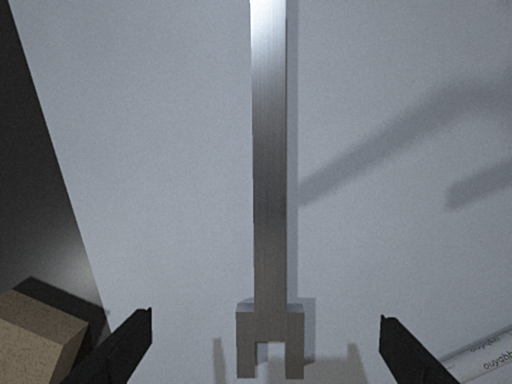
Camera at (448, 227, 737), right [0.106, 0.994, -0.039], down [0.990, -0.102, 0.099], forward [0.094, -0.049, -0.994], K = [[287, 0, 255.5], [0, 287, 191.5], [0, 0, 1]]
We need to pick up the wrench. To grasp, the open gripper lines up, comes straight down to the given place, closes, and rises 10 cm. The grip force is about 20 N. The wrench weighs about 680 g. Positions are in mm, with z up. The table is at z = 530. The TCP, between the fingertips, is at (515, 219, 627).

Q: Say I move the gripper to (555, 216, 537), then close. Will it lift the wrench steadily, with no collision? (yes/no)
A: no

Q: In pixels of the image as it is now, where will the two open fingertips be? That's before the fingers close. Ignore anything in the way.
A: (205, 309) and (331, 313)

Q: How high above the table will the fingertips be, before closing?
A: 7 mm
